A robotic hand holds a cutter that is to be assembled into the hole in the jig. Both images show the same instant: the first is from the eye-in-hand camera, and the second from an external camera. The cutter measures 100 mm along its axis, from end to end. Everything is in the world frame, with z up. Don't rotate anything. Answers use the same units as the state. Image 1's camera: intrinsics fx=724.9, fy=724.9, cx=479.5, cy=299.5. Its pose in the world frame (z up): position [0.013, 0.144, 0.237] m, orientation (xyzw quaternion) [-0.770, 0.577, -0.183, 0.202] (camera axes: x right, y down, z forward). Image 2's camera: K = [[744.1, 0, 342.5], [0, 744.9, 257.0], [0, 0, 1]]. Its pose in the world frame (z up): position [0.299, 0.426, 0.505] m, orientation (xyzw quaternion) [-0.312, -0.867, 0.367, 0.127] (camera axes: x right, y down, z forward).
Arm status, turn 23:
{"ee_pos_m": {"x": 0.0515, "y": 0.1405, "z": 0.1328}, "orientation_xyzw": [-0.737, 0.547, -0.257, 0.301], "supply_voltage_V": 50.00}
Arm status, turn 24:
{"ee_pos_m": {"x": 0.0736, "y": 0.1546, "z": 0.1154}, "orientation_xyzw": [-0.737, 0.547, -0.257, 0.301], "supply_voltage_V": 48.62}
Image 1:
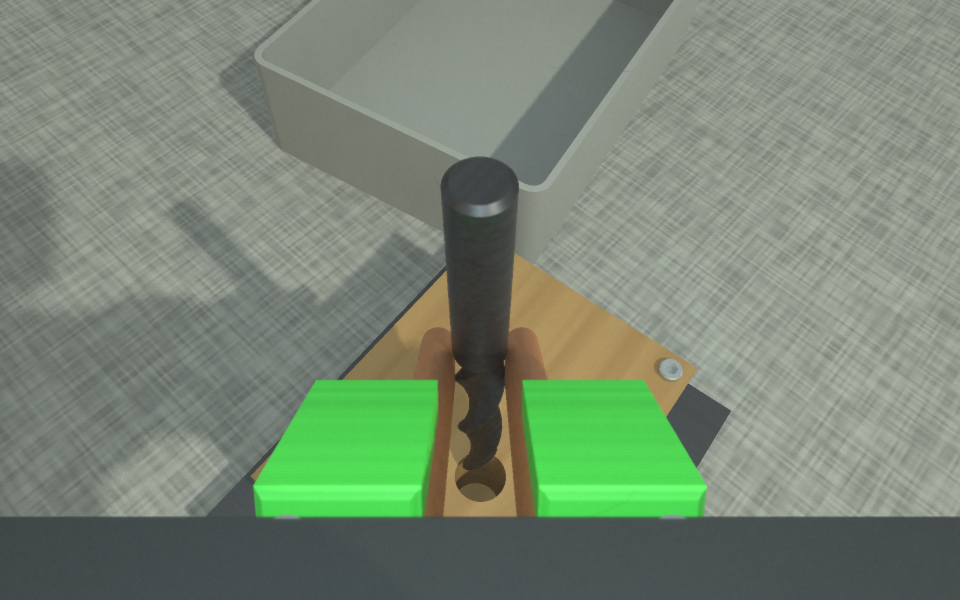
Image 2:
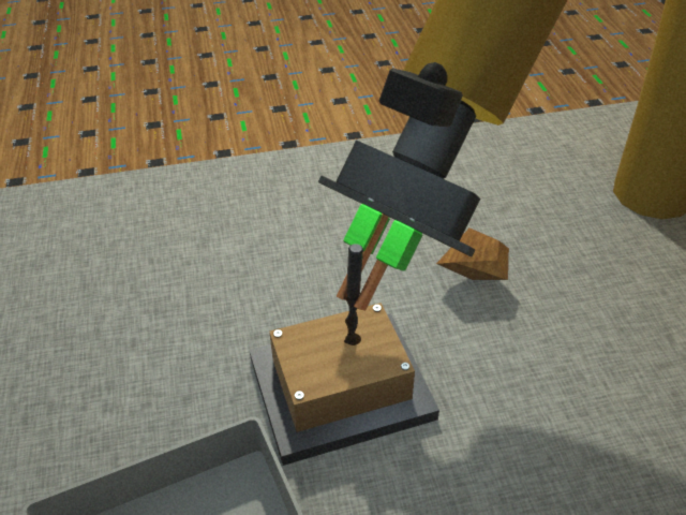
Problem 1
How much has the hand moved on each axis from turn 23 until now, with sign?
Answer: {"x": 0.0221, "y": 0.0141, "z": -0.0174}
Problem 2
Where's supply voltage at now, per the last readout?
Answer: 48.62 V
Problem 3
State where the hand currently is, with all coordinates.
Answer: {"x": 0.0736, "y": 0.1546, "z": 0.1154}
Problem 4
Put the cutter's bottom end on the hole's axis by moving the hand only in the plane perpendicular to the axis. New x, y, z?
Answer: {"x": 0.0695, "y": 0.1532, "z": 0.1154}
